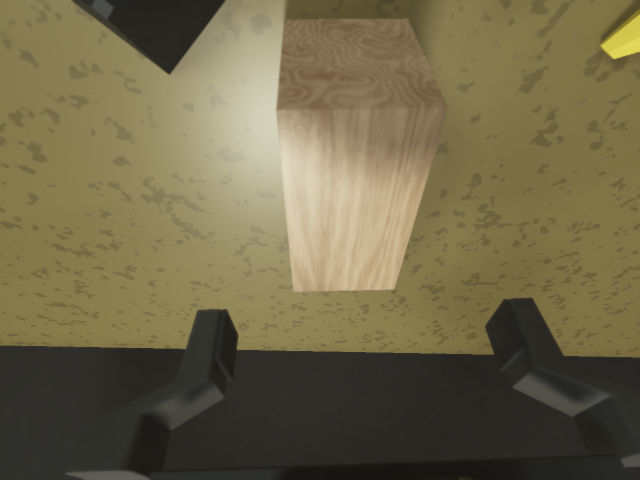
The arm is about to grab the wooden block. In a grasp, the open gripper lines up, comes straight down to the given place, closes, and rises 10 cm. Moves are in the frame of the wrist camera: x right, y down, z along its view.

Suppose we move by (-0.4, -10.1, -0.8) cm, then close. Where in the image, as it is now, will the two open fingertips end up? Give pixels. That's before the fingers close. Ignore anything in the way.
(214, 16) and (491, 6)

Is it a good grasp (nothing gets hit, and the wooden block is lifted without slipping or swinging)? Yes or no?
No

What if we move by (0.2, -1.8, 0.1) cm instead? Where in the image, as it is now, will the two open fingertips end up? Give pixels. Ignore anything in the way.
(239, 269) and (497, 259)

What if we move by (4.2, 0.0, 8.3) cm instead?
(341, 290) and (499, 284)

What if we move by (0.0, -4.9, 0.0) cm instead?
(233, 182) and (492, 172)

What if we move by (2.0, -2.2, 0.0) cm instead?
(291, 258) and (550, 249)
